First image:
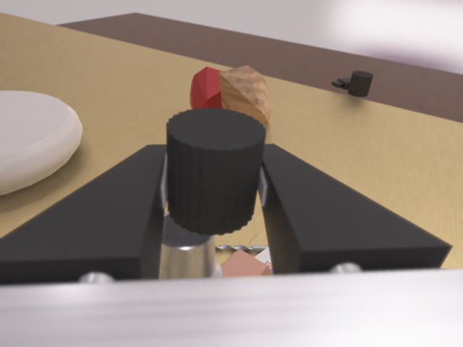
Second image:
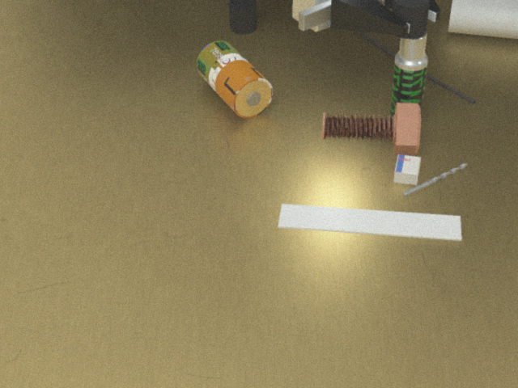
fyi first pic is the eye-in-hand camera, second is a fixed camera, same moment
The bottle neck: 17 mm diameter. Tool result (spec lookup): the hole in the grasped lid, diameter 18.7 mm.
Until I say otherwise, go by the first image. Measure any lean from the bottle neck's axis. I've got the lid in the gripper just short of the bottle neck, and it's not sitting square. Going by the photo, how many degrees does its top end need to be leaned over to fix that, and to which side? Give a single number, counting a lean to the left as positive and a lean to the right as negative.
2°
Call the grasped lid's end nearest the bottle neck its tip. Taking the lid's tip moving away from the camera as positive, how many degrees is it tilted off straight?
-2°
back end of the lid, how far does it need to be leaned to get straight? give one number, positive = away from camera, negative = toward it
-2°
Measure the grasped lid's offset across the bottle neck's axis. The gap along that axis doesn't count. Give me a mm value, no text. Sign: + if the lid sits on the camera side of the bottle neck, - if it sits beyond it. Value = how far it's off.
-1.4
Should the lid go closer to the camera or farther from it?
Closer
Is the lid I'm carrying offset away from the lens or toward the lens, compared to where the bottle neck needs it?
It's offset away from the lens.
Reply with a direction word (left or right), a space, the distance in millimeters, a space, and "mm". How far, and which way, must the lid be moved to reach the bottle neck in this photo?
left 7.0 mm
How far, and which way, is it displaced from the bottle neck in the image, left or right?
7.0 mm right
